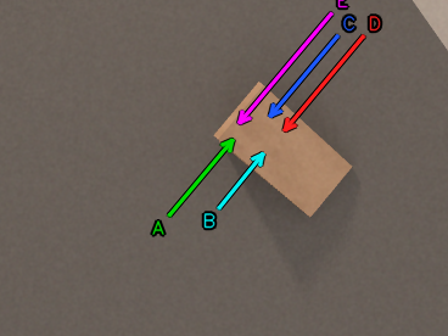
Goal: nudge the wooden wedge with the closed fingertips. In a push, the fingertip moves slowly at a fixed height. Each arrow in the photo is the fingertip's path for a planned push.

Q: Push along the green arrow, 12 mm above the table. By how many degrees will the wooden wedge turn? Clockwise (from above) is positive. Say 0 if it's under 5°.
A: 23
